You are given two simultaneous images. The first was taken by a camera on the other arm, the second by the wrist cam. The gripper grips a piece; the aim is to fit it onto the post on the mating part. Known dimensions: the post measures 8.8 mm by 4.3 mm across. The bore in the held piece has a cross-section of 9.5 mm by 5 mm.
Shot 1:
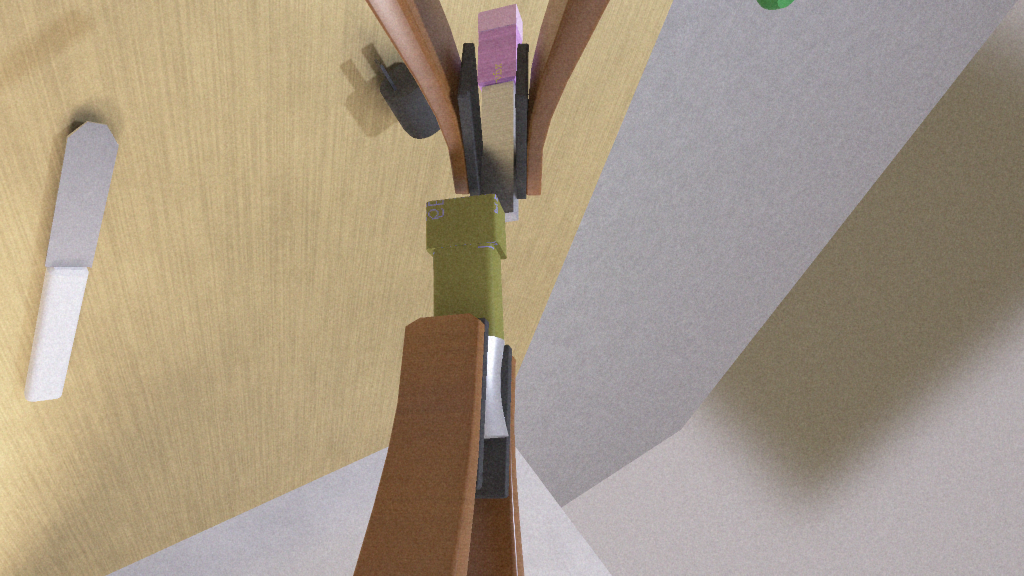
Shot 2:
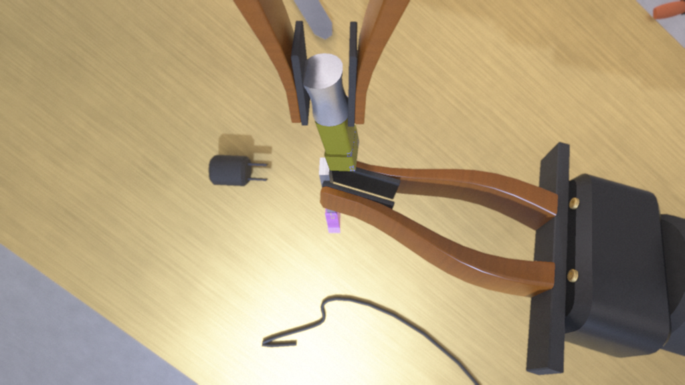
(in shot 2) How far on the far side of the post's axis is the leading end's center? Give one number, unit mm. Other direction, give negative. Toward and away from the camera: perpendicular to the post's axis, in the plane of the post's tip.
3.8
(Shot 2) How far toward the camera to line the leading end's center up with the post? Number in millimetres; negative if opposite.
3.8
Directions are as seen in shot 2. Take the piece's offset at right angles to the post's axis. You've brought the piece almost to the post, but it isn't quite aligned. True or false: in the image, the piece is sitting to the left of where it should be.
False
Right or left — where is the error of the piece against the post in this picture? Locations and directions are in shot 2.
Right
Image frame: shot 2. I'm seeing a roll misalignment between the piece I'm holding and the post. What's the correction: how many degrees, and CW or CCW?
6° CCW
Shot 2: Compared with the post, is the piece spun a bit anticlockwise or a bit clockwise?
clockwise
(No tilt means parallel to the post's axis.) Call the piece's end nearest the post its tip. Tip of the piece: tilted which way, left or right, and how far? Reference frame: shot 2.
6° to the right
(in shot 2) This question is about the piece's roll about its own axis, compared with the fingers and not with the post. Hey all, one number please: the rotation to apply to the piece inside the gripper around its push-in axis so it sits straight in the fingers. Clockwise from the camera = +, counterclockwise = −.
-6°
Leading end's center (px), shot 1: [466, 207]
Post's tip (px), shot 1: [498, 218]
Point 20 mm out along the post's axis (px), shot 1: [498, 294]
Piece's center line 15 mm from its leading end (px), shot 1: [468, 267]
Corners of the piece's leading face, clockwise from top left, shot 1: [425, 201], [495, 192], [505, 213], [440, 221]
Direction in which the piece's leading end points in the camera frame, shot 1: [-0.05, -0.96, 0.29]
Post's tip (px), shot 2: [324, 166]
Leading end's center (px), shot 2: [344, 155]
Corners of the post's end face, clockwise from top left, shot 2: [320, 157], [329, 157], [328, 174], [319, 174]
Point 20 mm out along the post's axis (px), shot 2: [319, 140]
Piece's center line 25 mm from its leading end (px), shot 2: [335, 121]
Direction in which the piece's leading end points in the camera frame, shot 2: [0.15, 0.44, 0.88]
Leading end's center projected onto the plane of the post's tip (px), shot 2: [344, 156]
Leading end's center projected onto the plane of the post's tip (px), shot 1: [466, 204]
